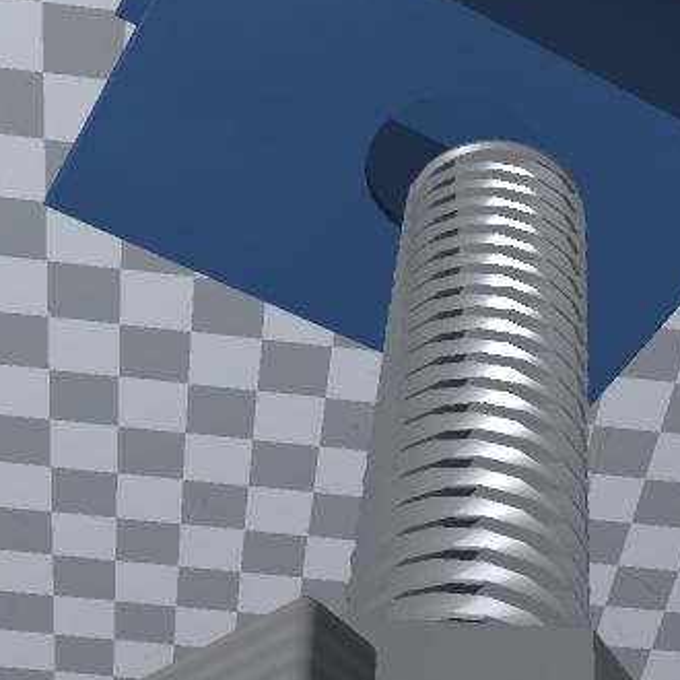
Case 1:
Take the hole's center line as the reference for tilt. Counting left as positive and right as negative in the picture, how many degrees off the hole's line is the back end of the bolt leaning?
4.0°
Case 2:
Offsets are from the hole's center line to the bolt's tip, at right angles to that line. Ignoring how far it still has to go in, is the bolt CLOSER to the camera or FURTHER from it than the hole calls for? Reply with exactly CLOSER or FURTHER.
CLOSER
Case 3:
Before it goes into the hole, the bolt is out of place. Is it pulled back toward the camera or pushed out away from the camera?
Pulled back
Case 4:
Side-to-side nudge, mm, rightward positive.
-4.5 mm
